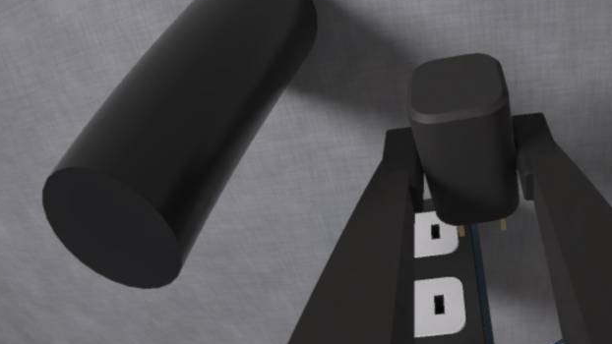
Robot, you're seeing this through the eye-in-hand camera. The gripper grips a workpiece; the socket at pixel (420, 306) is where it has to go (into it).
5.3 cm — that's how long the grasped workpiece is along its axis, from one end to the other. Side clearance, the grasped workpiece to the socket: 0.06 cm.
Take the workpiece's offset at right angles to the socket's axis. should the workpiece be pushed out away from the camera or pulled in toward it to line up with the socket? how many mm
pulled in toward the camera, 4 mm
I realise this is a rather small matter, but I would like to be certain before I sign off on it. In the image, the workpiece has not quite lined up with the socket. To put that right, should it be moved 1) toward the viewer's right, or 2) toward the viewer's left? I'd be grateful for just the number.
2
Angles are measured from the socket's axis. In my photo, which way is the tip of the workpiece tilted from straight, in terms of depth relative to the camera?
Away from the camera
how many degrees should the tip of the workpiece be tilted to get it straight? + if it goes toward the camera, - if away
+4.5°
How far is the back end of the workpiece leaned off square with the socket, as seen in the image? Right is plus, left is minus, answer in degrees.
-3.2°
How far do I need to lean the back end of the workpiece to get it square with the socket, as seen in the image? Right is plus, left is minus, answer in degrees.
3.2°
